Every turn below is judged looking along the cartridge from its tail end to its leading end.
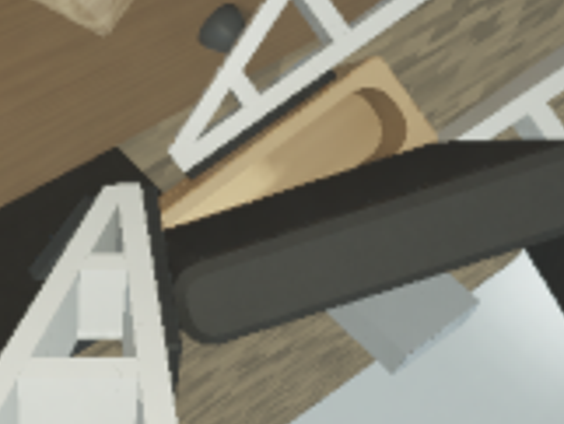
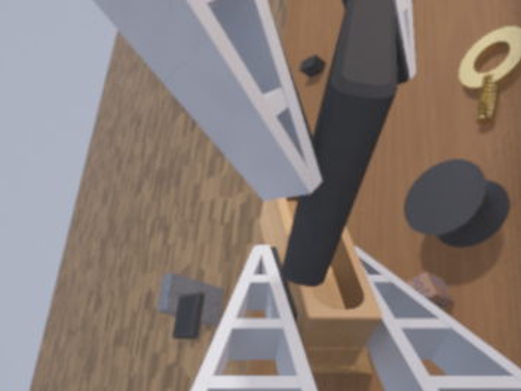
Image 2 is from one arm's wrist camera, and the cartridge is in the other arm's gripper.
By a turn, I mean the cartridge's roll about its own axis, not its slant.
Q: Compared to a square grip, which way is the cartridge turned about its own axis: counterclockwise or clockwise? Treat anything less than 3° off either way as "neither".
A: Counterclockwise
